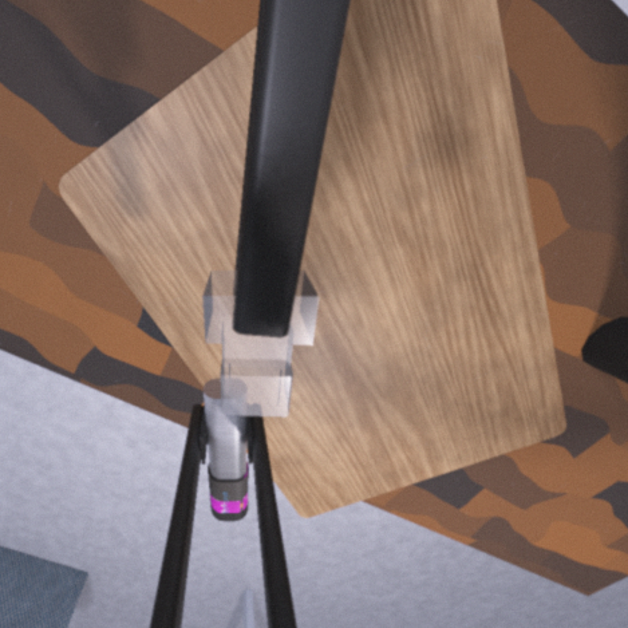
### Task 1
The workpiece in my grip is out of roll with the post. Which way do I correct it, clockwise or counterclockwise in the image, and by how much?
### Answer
Counterclockwise, by 3°.
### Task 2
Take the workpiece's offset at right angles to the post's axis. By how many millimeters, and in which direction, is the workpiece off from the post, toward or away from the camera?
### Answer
8.2 mm toward the camera
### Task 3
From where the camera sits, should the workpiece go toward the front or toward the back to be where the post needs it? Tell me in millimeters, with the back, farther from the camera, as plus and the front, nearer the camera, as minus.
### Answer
+8.2 mm
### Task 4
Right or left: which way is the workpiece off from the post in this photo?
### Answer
It's off to the right.
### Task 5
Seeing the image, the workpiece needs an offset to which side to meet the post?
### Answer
The left
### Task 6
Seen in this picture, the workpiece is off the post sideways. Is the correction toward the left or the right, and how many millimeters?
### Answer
Toward the left, 11.6 mm
